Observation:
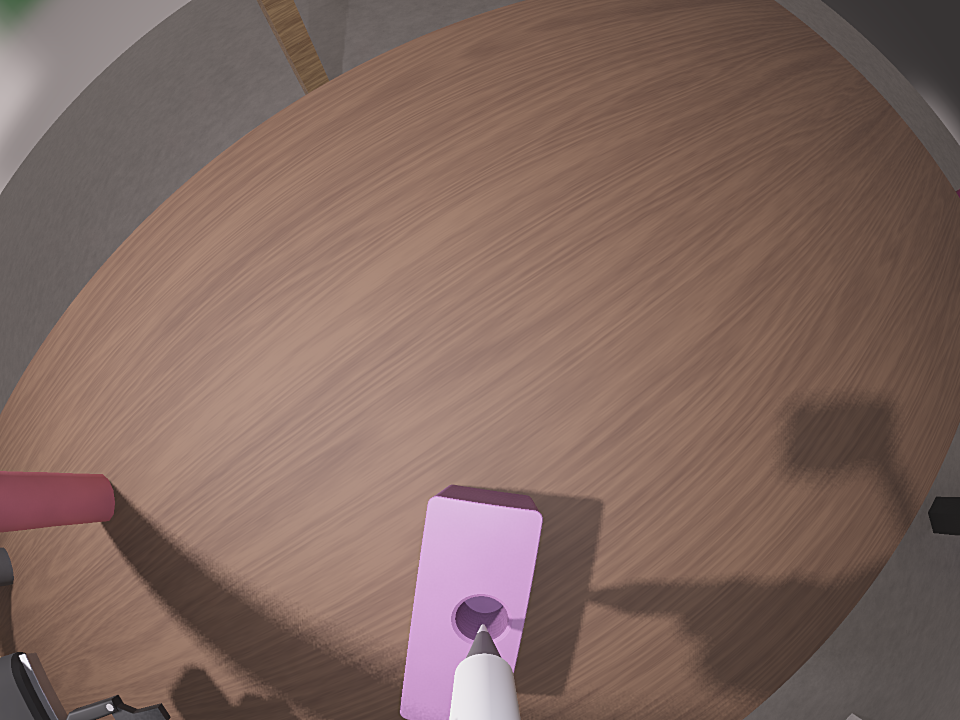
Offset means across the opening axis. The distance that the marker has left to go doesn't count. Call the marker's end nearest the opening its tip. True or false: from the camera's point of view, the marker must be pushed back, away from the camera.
True
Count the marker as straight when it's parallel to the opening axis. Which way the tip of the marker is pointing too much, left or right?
It points too much to the left.
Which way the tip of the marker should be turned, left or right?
It should be turned to the right.
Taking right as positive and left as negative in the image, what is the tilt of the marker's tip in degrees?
-3°
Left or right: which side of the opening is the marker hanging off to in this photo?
right
